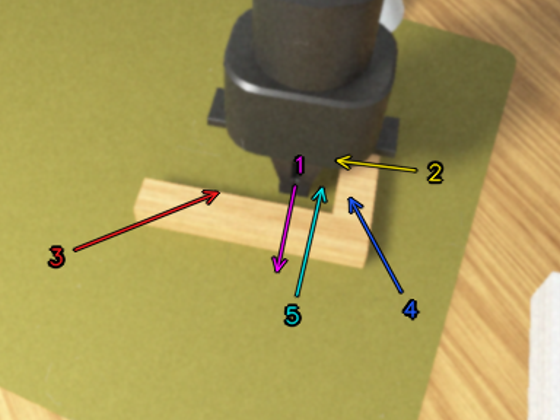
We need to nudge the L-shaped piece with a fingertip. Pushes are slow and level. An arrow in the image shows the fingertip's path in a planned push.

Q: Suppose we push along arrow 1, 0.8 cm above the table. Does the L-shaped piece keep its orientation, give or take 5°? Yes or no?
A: Yes
